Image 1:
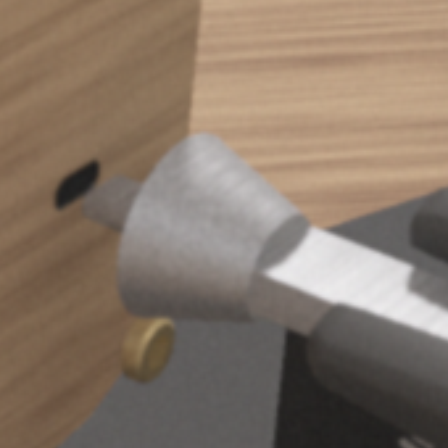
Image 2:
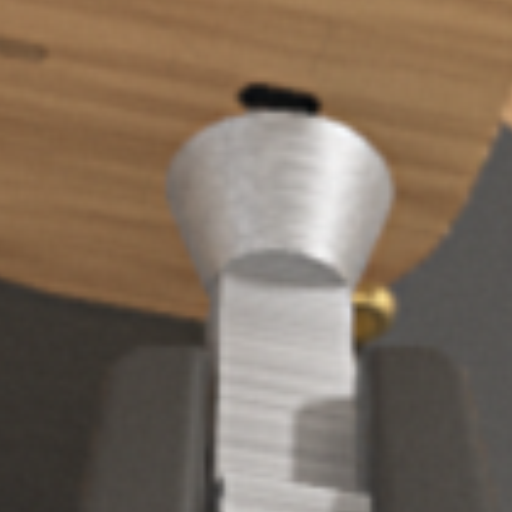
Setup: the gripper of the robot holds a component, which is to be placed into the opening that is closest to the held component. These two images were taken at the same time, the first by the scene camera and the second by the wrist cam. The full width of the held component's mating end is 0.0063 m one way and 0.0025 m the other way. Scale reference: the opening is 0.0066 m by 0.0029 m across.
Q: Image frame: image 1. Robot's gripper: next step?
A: It's lined up and straight, so slide it straight in.
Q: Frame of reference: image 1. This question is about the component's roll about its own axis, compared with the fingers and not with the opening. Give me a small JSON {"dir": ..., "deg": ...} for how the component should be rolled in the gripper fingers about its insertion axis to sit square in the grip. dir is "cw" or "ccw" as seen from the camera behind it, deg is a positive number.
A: {"dir": "ccw", "deg": 15}
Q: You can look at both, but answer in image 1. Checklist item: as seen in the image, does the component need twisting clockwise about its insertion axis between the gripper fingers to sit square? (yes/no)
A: No
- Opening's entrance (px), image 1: [77, 184]
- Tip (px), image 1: [101, 195]
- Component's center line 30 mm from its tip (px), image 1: [413, 322]
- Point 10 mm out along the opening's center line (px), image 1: [175, 224]
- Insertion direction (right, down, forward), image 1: [-0.75, -0.27, 0.60]
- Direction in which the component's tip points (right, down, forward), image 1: [-0.75, -0.27, 0.60]
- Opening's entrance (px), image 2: [279, 102]
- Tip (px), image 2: [278, 124]
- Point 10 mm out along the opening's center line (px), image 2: [279, 191]
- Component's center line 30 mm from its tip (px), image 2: [279, 439]
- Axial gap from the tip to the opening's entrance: 0.25 cm
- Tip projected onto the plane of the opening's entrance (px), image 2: [278, 102]
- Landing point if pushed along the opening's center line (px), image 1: [77, 185]
